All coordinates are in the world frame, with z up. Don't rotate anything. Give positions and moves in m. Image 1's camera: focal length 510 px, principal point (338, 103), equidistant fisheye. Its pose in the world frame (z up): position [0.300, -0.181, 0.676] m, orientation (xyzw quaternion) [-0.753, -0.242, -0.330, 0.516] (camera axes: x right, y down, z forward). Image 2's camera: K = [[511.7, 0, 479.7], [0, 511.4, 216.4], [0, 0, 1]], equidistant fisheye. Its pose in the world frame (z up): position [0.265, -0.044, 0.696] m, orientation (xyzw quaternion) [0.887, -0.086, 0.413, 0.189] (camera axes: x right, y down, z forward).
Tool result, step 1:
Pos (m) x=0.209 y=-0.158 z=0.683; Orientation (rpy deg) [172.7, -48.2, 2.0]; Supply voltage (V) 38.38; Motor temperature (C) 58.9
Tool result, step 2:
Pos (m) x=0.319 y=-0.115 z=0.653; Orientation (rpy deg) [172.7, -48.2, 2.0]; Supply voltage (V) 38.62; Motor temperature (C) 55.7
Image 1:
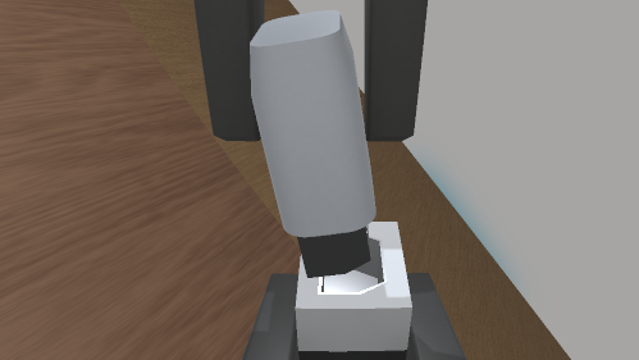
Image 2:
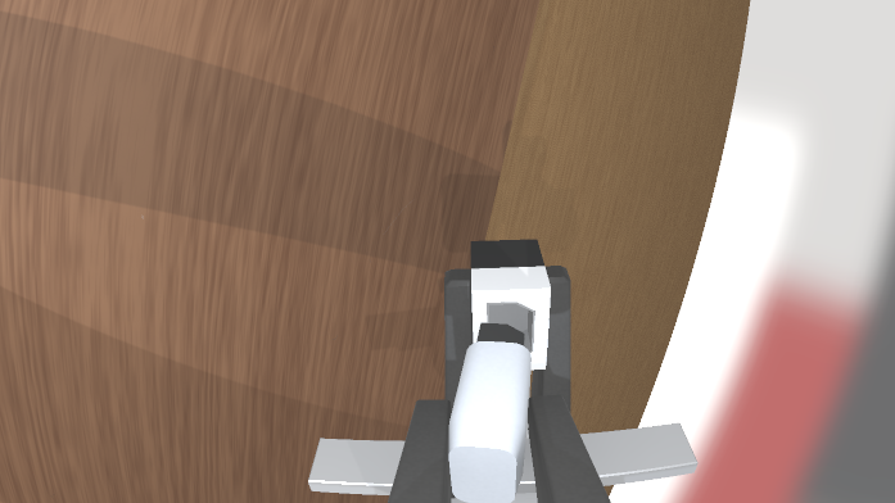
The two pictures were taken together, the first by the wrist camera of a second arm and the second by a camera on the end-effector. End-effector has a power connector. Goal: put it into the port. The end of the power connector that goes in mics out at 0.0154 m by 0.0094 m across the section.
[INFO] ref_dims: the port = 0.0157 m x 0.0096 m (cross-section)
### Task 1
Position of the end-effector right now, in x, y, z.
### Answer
x=0.319 y=-0.115 z=0.653

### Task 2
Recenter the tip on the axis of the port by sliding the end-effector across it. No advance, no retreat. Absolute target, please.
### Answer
x=0.320 y=-0.113 z=0.655
